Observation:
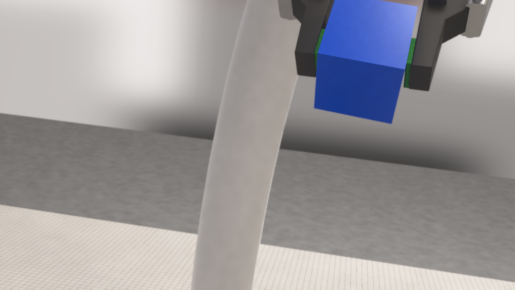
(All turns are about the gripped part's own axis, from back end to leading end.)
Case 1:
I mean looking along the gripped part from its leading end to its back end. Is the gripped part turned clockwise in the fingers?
yes

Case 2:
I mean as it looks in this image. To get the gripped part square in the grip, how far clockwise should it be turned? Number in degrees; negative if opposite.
-6

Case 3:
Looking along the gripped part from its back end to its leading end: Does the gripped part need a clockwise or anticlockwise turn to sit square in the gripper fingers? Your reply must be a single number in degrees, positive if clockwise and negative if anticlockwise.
+6

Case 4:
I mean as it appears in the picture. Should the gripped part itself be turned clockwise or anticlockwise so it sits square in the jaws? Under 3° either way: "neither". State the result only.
anticlockwise
